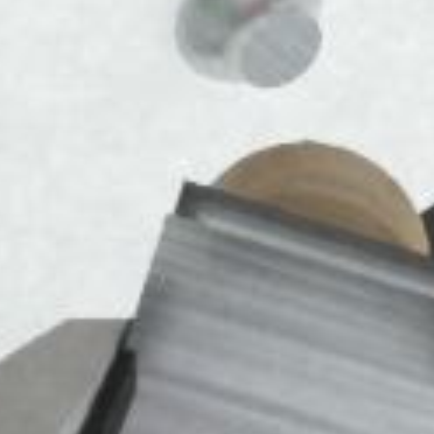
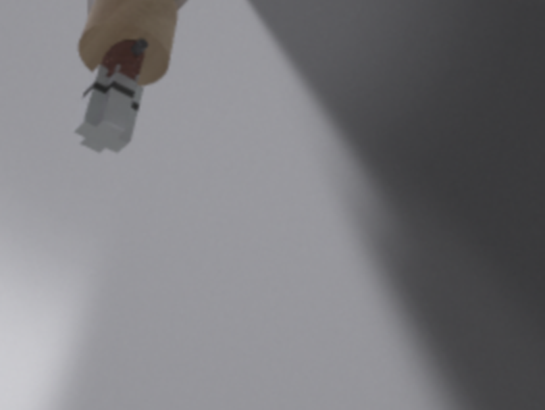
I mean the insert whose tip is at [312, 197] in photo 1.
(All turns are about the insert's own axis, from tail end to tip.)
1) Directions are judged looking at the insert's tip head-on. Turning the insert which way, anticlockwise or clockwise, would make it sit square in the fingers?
Clockwise

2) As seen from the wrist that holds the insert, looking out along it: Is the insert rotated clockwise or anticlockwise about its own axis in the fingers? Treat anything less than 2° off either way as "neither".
Clockwise

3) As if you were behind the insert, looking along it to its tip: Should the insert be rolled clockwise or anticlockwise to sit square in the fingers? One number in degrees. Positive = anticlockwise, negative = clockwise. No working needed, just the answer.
18

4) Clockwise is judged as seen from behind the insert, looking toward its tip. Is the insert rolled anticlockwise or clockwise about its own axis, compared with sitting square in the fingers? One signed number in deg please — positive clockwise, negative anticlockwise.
18
